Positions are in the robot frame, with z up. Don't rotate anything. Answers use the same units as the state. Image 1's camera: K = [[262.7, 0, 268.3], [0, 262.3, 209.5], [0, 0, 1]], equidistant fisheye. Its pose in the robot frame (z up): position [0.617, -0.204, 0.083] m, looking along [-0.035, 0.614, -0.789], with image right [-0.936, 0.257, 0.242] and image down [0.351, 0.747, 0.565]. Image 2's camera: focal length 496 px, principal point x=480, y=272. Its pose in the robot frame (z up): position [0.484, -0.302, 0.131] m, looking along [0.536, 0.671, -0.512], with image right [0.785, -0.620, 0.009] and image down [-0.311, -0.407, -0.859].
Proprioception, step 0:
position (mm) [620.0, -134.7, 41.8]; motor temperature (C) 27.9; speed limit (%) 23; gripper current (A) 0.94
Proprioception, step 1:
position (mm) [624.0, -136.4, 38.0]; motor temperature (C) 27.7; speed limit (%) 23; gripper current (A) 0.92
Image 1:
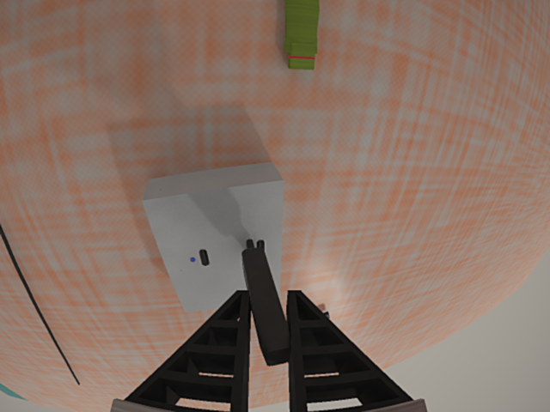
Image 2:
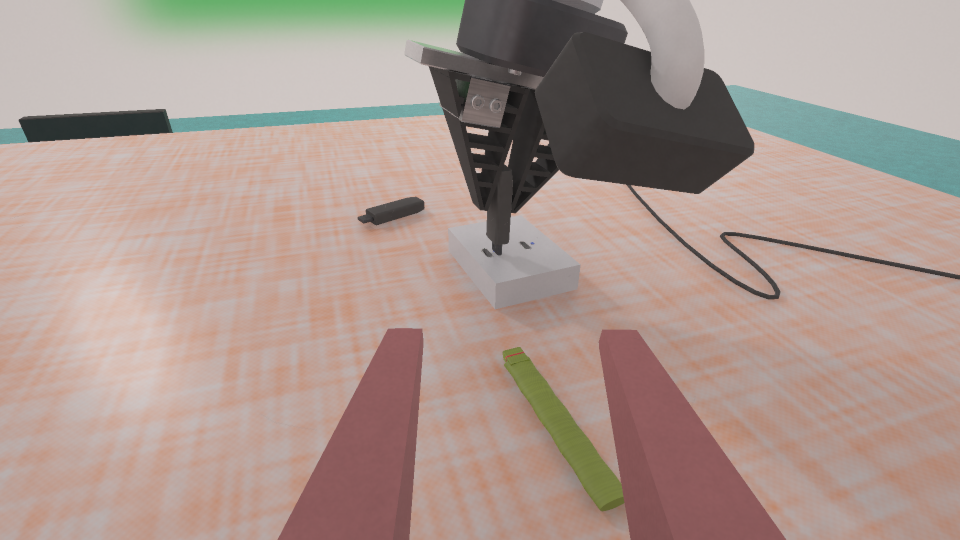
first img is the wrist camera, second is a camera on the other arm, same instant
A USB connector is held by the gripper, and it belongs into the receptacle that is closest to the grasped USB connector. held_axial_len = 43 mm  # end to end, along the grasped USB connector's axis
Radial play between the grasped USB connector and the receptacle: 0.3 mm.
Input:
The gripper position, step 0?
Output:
[620.0, -134.7, 41.8]
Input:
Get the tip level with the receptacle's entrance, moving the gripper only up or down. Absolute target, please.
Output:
[624.0, -136.4, 37.2]
